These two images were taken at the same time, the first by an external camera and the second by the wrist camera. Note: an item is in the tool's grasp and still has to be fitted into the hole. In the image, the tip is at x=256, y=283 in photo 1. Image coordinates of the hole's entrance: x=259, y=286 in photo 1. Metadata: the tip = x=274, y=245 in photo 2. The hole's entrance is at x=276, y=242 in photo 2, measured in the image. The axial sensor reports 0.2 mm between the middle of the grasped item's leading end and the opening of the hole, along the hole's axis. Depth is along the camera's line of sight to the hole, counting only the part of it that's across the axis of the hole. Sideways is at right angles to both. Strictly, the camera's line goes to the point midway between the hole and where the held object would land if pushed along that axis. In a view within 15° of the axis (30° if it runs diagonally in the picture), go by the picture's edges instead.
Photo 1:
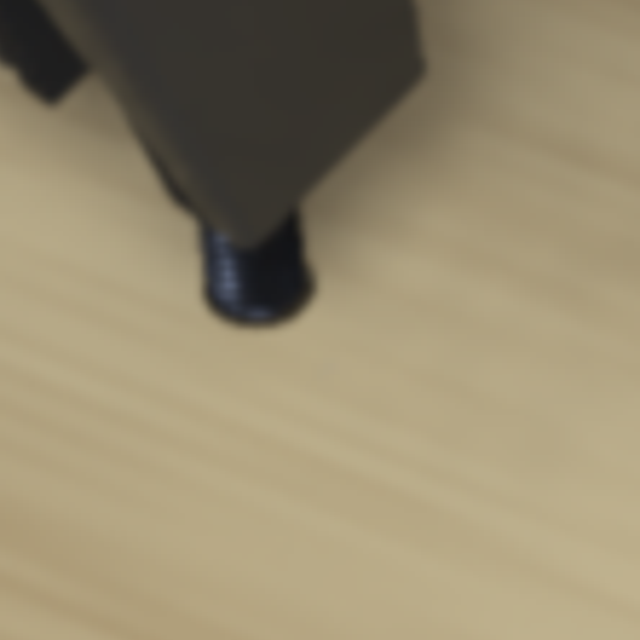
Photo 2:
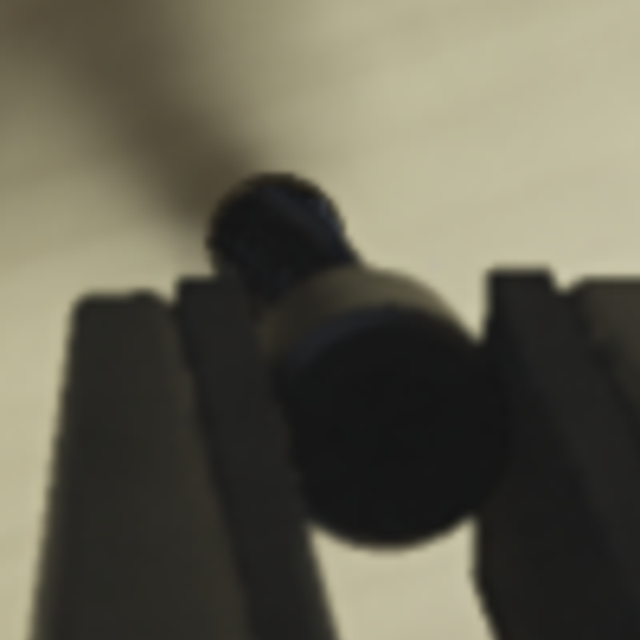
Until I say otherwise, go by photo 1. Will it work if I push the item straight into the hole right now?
Yes. It's lined up and straight, so push it straight in.
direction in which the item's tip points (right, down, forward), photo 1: [0.04, 0.64, 0.77]
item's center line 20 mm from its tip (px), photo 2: x=379, y=414
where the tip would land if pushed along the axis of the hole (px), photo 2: x=273, y=244
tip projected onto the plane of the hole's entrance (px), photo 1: x=256, y=286
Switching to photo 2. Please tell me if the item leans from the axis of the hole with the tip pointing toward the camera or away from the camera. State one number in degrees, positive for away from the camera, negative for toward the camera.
0
